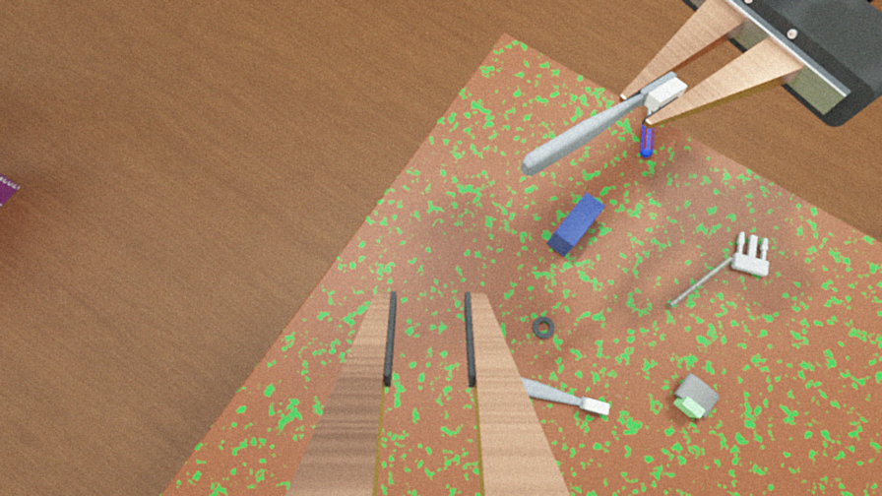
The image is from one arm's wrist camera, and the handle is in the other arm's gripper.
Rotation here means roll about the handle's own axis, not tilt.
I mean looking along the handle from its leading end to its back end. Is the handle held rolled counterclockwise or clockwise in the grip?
counterclockwise

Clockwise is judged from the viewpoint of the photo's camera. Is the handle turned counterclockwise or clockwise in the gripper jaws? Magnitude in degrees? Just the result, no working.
counterclockwise, 9 deg

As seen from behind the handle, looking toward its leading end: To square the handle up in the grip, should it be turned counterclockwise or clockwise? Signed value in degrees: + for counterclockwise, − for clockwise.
9
